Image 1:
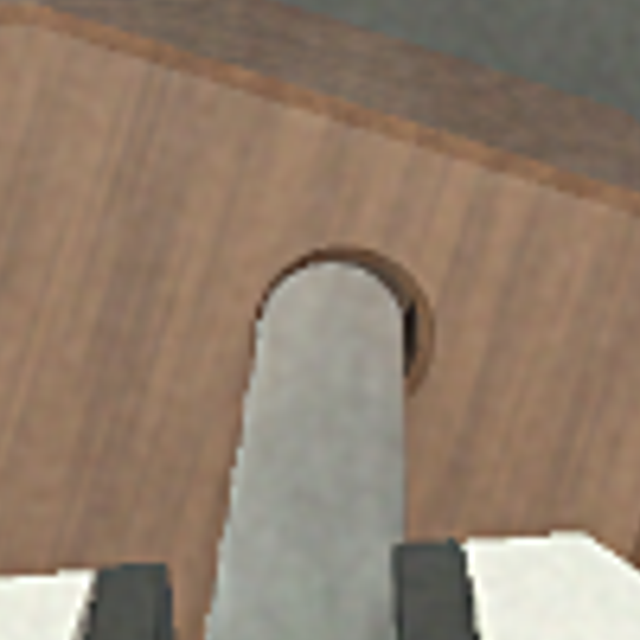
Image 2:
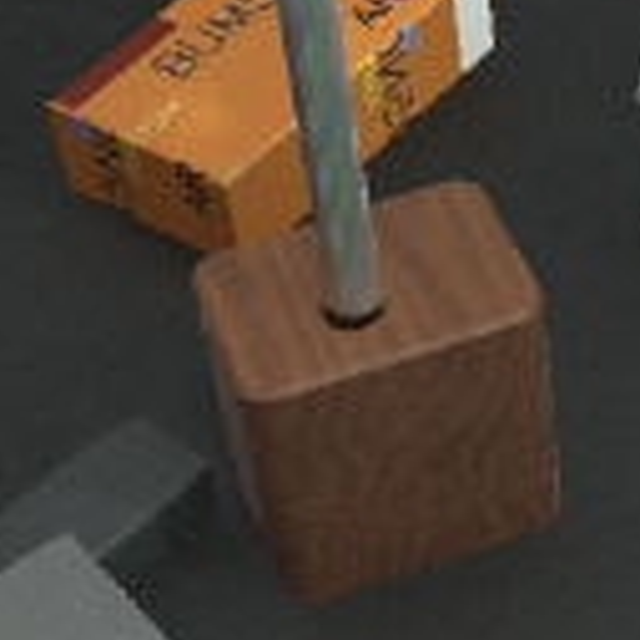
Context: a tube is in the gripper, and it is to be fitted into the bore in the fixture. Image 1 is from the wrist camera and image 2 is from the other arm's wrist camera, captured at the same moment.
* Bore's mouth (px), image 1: x=344, y=336
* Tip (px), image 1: x=331, y=334
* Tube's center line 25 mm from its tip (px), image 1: x=323, y=434
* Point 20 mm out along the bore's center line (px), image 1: x=346, y=410
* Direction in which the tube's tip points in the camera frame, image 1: [-0.03, -0.13, 0.99]
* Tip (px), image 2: x=355, y=297
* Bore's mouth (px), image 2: x=351, y=307
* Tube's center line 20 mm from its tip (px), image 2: x=335, y=178
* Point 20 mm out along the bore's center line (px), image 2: x=330, y=190
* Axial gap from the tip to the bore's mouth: 1.6 mm
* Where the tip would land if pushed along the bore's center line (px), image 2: x=356, y=306
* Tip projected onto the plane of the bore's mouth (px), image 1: x=331, y=329
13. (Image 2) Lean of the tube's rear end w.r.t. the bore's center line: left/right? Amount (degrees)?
Right, 1 deg
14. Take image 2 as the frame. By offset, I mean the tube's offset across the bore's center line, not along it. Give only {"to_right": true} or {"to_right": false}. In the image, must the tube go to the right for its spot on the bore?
{"to_right": false}
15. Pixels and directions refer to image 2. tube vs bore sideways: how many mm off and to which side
0.7 mm, right
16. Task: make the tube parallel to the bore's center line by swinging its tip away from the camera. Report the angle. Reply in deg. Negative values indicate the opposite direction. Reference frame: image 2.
1
